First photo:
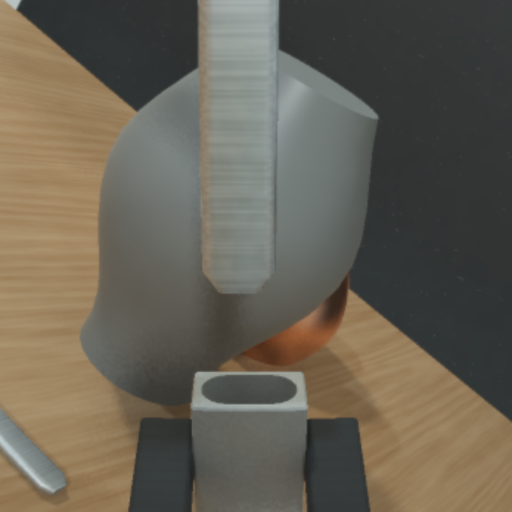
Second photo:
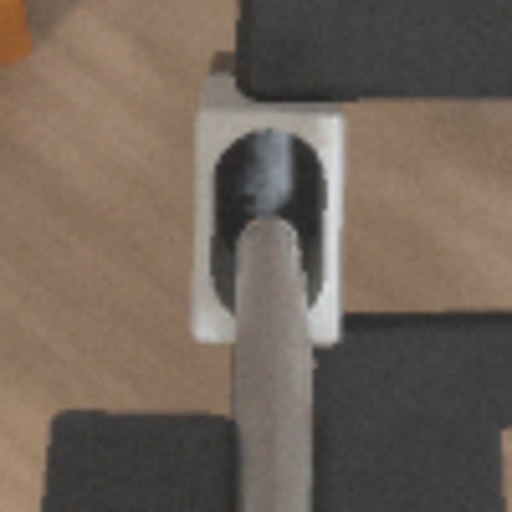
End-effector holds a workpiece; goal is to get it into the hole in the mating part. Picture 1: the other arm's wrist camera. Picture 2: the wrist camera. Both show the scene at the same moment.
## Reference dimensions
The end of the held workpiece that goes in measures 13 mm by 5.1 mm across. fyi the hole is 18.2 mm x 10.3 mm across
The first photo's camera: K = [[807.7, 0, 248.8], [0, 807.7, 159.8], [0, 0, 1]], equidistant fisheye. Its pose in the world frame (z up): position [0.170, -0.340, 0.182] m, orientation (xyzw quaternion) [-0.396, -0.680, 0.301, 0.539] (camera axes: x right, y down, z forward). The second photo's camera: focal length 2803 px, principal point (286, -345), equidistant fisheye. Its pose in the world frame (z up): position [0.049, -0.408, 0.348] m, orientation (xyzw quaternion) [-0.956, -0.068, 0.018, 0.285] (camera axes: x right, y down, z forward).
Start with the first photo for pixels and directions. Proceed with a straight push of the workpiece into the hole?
Yes. It's lined up and straight, so guide it straight in.
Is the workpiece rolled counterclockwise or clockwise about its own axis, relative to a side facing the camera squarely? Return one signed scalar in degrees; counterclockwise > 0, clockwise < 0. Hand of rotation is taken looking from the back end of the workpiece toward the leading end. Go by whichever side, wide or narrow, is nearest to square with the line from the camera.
-1
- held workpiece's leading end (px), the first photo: (238, 289)
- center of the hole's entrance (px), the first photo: (249, 389)
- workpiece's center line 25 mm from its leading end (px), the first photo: (238, 155)
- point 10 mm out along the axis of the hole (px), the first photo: (249, 343)
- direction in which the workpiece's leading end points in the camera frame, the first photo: [0.00, 0.96, 0.29]
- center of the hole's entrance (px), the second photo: (268, 228)
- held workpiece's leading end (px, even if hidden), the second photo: (268, 286)
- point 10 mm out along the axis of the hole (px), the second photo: (268, 245)
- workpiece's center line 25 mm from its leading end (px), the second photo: (269, 340)
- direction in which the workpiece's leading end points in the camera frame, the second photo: [-0.01, 0.06, 1.00]
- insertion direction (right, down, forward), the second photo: [-0.01, 0.06, 1.00]
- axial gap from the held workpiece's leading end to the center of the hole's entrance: 21 mm
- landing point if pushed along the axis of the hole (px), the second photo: (268, 248)
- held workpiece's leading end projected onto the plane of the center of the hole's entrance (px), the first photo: (239, 389)
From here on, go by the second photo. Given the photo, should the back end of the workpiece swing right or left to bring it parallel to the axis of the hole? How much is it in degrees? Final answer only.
0°
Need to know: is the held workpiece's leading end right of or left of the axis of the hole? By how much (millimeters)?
0 mm
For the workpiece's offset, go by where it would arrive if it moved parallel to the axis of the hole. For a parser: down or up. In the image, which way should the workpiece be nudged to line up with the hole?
up
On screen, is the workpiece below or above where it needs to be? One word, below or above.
below
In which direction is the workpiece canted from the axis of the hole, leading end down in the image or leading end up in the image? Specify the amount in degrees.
0°
